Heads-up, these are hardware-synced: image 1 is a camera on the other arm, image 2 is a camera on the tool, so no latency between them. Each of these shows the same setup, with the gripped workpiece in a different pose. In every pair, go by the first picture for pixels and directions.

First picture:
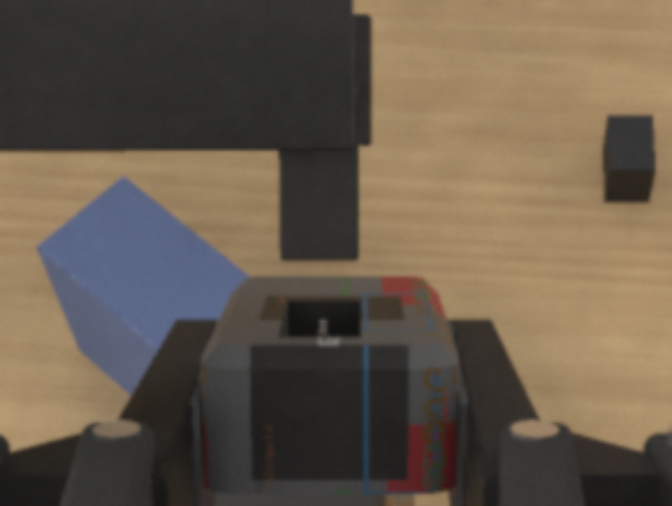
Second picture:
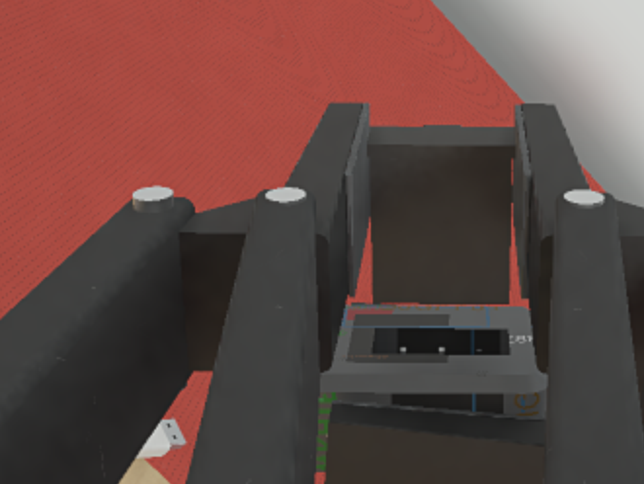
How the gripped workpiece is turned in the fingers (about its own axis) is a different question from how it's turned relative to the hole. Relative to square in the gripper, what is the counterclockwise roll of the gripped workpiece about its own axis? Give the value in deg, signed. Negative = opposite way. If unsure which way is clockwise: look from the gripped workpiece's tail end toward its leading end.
0.0
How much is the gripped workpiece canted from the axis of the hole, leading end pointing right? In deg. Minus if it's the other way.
0.0
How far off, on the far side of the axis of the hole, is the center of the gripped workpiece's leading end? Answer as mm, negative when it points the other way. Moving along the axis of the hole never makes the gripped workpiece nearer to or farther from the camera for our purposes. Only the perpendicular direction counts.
0.0
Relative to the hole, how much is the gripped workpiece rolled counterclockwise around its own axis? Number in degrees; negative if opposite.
0.0
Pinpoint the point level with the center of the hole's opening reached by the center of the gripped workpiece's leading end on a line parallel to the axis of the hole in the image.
(321, 318)
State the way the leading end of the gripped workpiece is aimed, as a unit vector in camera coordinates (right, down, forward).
[0.00, 0.97, 0.24]
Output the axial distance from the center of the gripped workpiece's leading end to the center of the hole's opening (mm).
8.4 mm

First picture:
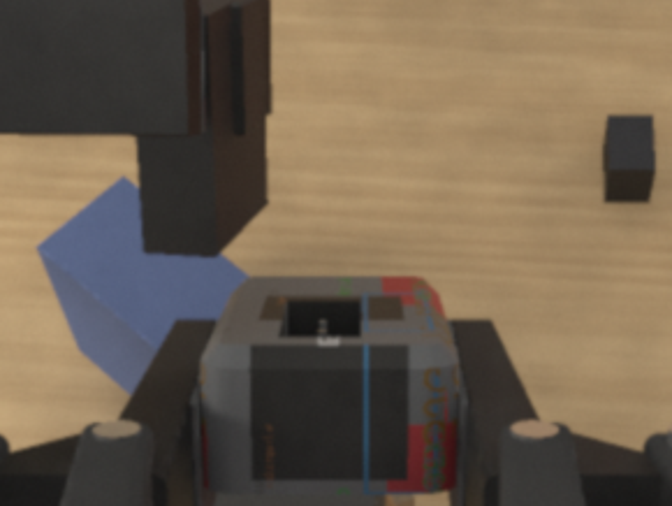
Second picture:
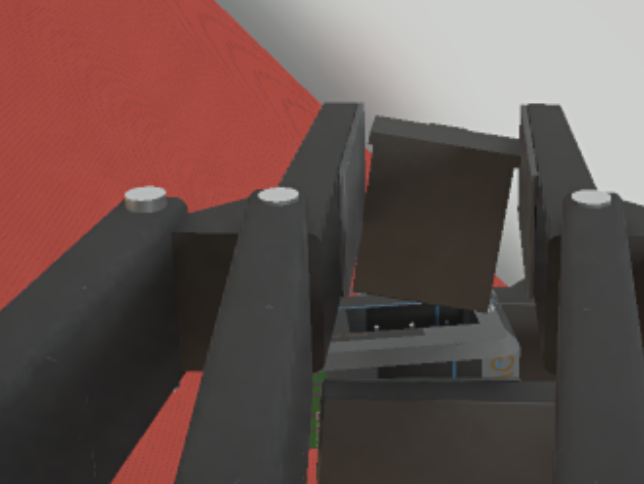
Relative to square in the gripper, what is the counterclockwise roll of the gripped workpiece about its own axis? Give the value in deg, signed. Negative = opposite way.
-1.6
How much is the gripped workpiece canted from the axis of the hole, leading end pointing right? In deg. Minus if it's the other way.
0.7
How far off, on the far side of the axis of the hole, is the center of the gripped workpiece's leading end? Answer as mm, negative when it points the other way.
1.0
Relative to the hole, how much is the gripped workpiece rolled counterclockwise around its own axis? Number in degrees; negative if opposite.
-11.8
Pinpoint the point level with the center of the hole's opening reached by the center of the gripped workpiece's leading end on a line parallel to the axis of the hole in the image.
(211, 318)
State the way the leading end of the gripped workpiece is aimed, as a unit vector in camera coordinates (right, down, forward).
[0.00, 0.92, 0.39]
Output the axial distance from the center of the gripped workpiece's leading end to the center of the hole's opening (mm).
10.4 mm

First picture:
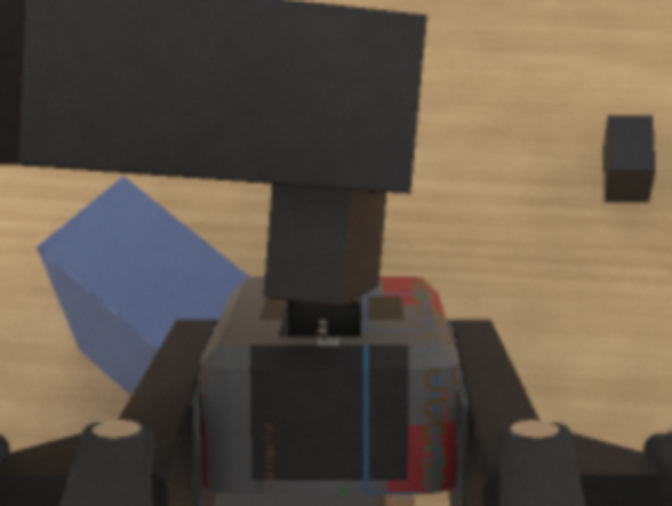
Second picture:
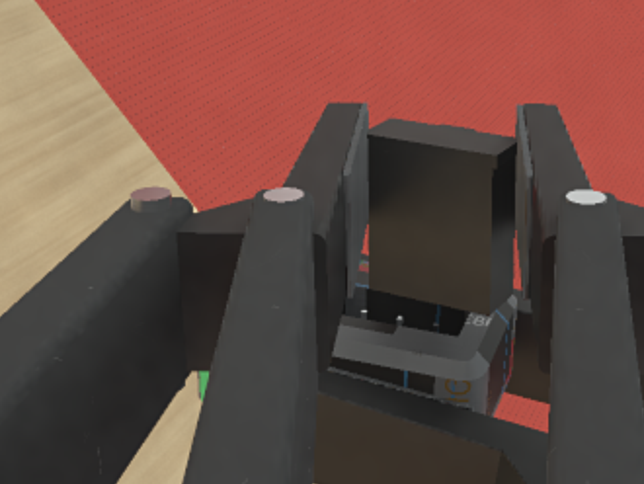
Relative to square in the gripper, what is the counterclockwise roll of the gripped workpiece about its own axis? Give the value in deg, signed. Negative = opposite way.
-26.5
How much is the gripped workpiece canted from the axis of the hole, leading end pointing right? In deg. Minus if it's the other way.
-5.0
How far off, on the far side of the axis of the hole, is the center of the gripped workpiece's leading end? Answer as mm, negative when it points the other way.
-6.4
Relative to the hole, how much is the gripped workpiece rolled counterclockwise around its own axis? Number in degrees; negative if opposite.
-11.7
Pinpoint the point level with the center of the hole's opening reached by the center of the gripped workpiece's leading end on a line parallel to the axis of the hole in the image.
(324, 329)
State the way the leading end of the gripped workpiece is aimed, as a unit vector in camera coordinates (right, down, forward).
[-0.09, 0.98, 0.18]
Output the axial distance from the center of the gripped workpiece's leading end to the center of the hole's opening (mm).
4.1 mm

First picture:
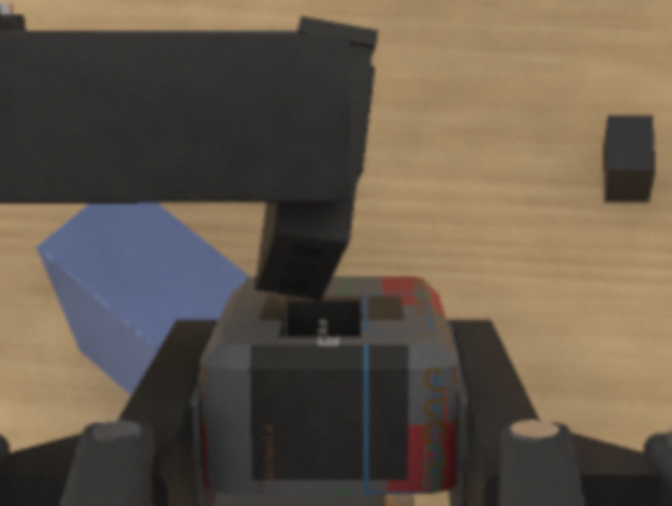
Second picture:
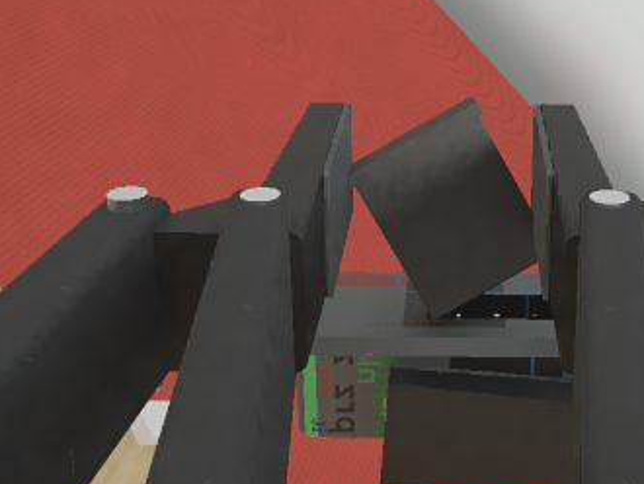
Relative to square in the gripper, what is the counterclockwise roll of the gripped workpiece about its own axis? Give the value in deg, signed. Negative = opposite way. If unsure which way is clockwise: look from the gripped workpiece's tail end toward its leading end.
6.2
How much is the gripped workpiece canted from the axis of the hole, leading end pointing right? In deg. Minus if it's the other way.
-7.3
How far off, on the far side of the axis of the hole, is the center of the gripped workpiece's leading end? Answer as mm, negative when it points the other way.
1.0
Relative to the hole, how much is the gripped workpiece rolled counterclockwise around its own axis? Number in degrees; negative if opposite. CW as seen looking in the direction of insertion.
8.1
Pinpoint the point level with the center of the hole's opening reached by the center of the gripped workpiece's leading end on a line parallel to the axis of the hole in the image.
(299, 316)
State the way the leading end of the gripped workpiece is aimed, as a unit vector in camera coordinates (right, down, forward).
[-0.11, 0.96, -0.27]
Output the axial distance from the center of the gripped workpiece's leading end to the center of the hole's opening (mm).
5.7 mm

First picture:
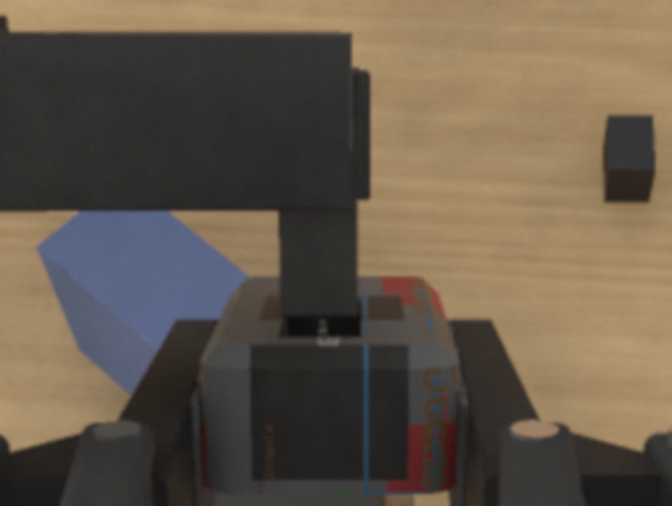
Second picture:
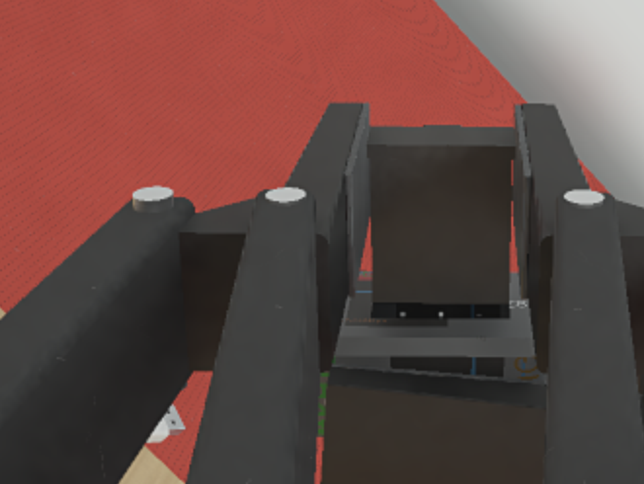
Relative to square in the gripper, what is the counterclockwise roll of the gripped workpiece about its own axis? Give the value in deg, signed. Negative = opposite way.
0.0
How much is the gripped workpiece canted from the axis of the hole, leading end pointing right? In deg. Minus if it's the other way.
0.2
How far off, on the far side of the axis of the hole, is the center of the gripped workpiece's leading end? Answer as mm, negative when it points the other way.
0.0
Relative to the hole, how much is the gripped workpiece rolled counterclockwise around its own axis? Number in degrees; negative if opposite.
0.0
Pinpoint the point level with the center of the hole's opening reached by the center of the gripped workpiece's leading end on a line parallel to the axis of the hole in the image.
(321, 318)
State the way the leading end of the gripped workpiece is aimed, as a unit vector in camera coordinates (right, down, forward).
[0.00, 0.97, 0.25]
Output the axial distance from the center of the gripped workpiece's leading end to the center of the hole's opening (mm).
2.3 mm

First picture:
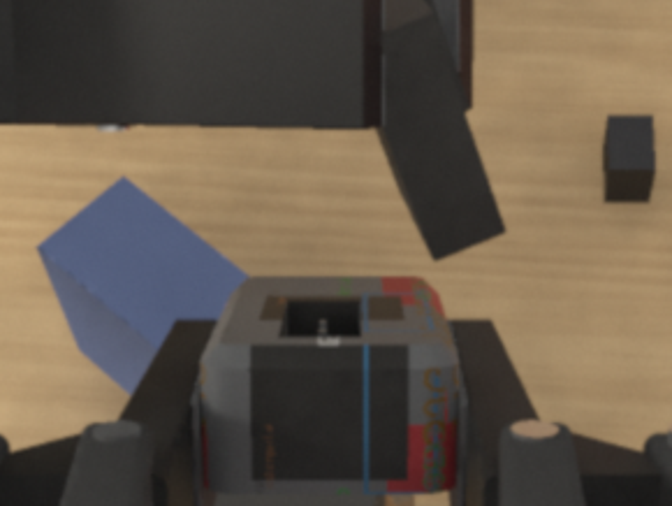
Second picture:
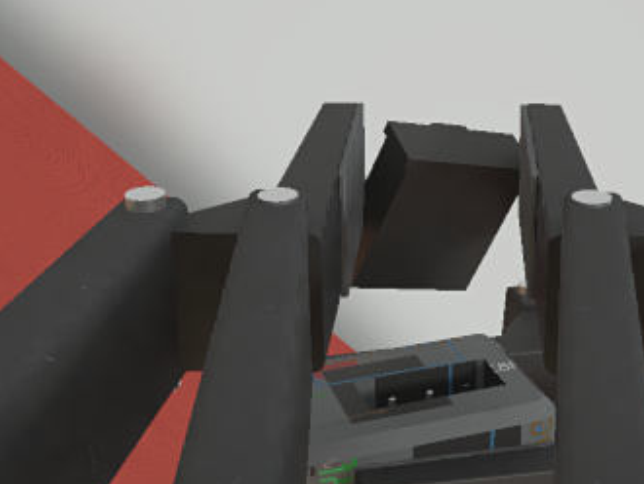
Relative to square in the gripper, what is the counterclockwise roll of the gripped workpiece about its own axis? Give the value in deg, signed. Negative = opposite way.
24.6
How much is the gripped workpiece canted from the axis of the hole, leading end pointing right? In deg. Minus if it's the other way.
20.1
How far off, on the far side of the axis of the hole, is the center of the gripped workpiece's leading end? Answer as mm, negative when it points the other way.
-0.1
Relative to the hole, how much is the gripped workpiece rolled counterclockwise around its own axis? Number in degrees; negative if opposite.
6.0
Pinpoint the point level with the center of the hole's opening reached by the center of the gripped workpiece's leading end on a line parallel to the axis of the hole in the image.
(449, 319)
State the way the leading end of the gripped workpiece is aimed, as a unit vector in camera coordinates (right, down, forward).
[0.35, 0.80, 0.49]
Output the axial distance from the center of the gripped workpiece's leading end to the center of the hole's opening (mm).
12.3 mm
